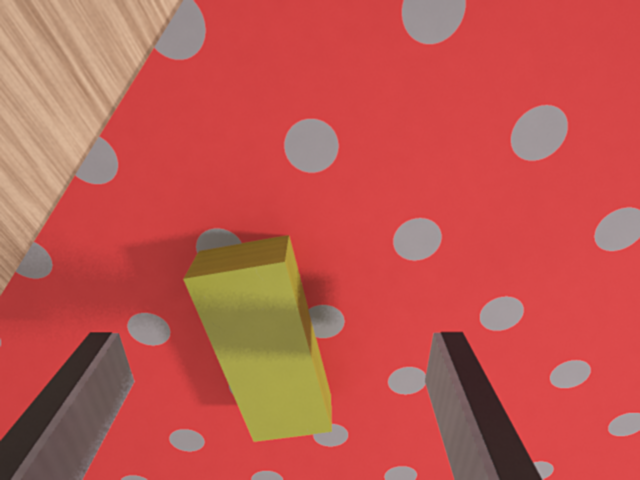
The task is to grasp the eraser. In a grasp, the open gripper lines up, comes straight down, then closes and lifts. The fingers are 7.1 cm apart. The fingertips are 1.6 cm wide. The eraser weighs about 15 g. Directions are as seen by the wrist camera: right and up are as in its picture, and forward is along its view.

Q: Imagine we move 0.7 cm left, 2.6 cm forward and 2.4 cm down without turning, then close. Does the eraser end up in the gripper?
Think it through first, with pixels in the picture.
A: Open fingertips: (147, 410) and (380, 410)
Their height above the table: 0.9 cm
Way in: clear.
The fingers overlap it by 0.5 cm from their tips.
Width at the pads: 2.4 cm
Once gripped, the pads press on it head-on.
Weight: about 15 g
Center of mass: (269, 347), 2.4 cm horizontally from the middle of where it's gripped
The pads can hold that.
Answer: Yes.

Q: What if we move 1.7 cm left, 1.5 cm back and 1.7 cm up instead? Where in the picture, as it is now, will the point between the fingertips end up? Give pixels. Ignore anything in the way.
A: (183, 292)

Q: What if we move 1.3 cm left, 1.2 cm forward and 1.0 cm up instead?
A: (235, 305)

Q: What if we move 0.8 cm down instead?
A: (278, 392)

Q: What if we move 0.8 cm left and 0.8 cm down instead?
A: (243, 391)
